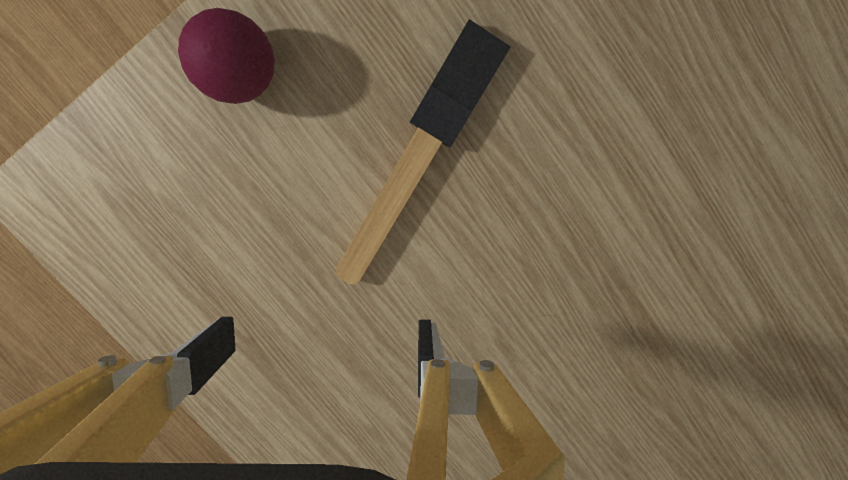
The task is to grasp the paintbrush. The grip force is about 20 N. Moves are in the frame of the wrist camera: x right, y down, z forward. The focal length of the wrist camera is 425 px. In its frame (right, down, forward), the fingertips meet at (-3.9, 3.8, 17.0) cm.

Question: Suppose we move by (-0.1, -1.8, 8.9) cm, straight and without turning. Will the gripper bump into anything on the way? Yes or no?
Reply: No

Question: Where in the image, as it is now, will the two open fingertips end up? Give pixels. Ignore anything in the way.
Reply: (298, 271) and (418, 273)

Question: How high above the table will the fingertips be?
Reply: 4.2 cm
